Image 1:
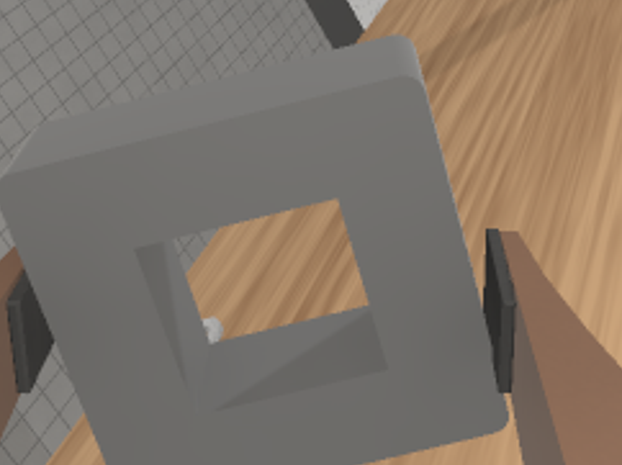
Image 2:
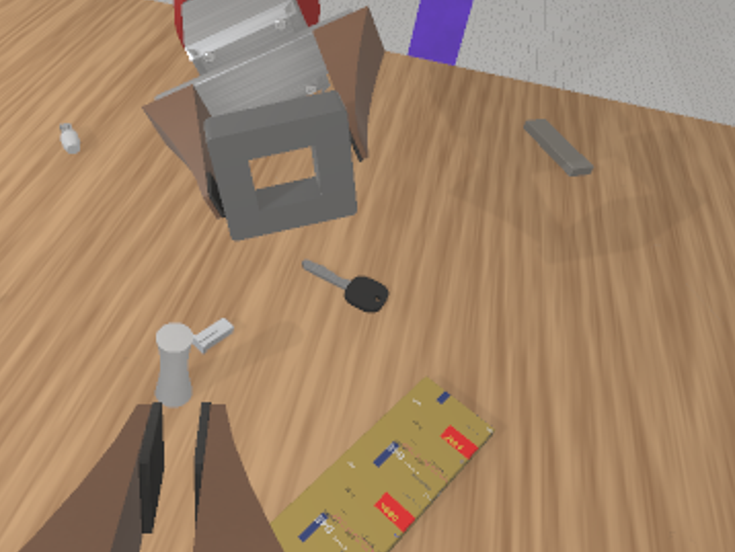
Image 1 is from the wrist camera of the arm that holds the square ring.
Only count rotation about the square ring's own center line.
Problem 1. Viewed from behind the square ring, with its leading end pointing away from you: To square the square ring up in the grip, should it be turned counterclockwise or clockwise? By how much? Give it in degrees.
14° clockwise
